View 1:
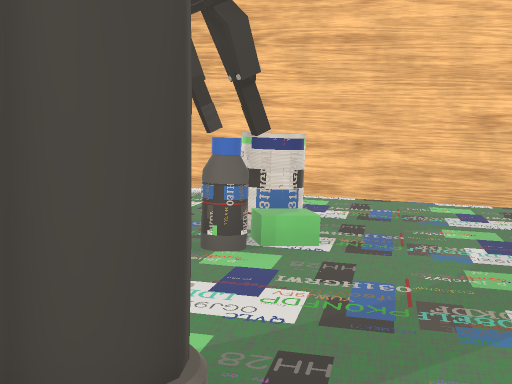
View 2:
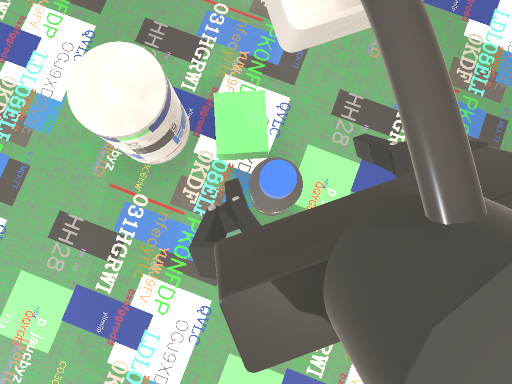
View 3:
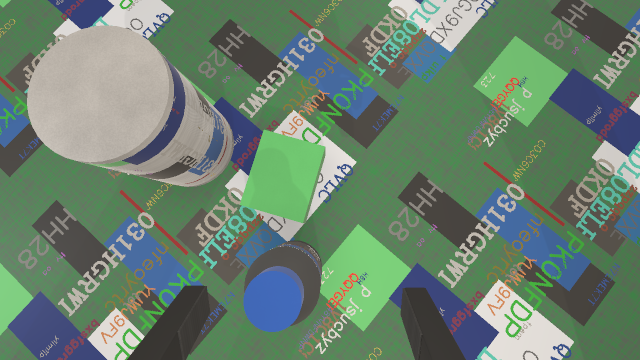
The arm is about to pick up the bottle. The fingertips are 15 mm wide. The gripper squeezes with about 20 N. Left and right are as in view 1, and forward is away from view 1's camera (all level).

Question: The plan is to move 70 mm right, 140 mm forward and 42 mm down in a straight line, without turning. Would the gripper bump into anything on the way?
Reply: Yes
